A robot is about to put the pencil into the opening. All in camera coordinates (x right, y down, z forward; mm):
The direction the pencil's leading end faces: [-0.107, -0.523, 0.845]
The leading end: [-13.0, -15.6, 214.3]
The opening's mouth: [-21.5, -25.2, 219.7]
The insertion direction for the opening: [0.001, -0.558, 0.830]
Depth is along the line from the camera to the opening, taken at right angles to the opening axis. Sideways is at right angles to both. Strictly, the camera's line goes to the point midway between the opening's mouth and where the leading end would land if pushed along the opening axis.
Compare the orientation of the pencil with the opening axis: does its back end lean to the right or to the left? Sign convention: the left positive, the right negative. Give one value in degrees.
-6
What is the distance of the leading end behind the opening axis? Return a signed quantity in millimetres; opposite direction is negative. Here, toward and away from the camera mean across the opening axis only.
4
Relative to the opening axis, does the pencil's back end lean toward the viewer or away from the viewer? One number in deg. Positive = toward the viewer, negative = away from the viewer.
3
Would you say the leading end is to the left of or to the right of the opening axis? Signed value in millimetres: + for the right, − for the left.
9
